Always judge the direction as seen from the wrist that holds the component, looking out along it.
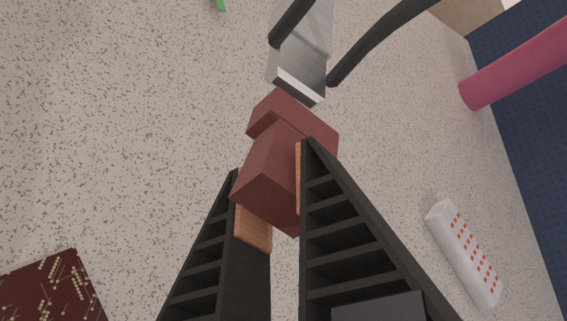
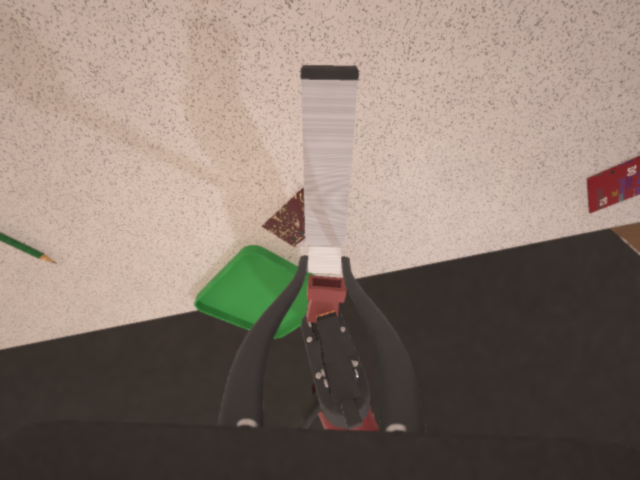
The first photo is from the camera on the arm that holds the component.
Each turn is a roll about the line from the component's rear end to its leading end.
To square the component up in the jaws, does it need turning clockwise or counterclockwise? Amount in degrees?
15° clockwise

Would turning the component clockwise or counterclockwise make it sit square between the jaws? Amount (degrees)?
15° clockwise
